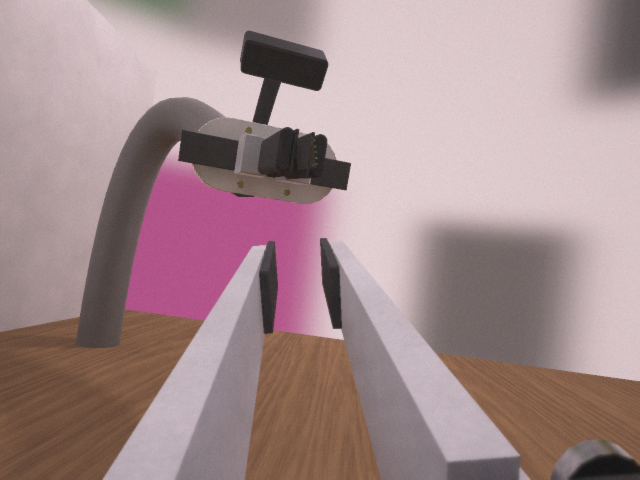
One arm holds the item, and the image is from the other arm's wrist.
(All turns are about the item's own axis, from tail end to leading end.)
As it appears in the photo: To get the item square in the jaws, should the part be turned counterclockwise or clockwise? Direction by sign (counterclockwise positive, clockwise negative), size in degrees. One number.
-15
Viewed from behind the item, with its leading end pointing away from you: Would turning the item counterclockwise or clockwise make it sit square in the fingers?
Counterclockwise
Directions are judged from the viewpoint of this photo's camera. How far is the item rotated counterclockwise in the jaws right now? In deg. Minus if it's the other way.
15
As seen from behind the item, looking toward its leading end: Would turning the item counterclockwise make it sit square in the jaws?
Yes
